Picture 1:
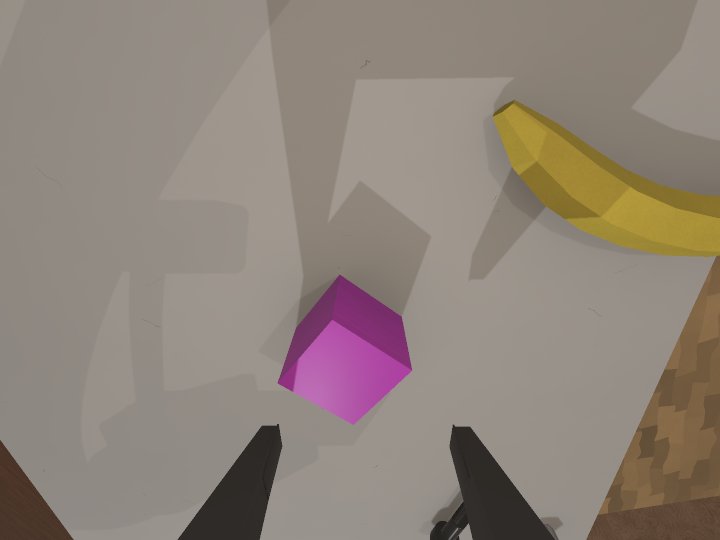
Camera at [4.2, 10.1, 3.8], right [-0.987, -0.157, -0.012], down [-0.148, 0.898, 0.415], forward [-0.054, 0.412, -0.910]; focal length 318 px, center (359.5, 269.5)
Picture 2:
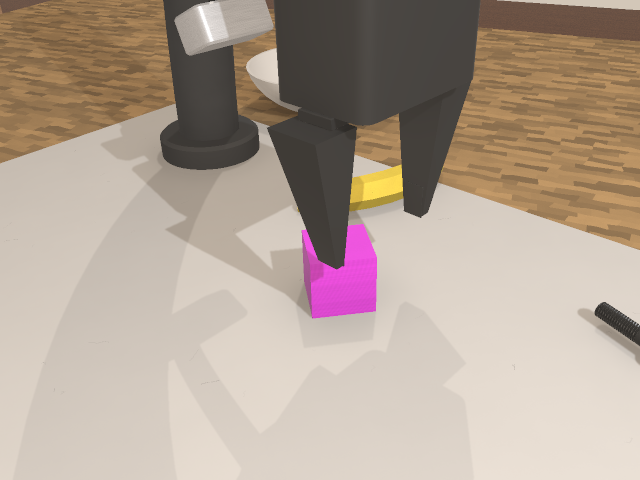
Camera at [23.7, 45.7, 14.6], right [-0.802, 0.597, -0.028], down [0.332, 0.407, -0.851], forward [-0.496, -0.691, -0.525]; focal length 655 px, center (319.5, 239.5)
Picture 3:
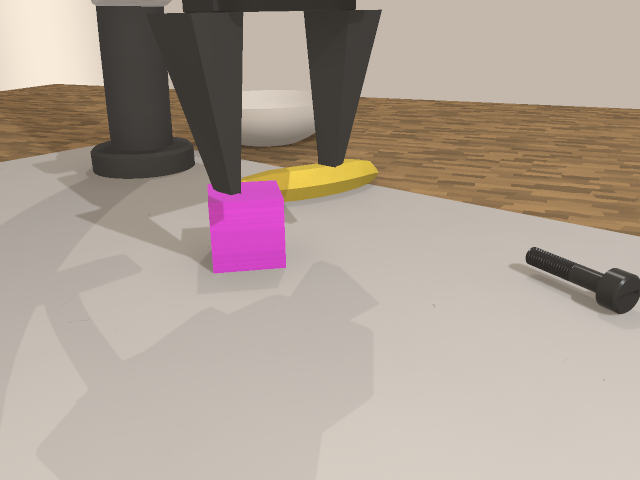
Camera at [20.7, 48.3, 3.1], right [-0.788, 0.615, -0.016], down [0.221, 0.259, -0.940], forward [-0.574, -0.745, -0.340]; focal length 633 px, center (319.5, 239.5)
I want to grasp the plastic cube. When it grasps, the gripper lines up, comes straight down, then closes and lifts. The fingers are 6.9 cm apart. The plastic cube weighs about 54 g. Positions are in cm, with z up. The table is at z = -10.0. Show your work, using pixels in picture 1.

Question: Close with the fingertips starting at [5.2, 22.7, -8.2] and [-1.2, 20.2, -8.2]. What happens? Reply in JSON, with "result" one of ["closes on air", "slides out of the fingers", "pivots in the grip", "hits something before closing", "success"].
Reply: Open fingertips: [303, 393] and [440, 371]
Their height above the table: 1.8 cm
Way in: clear.
The fingers overlap it by 2.1 cm from their tips.
They meet a corner or a slope.
That's too steep for friction to hold.
Answer: {"result": "slides out of the fingers"}
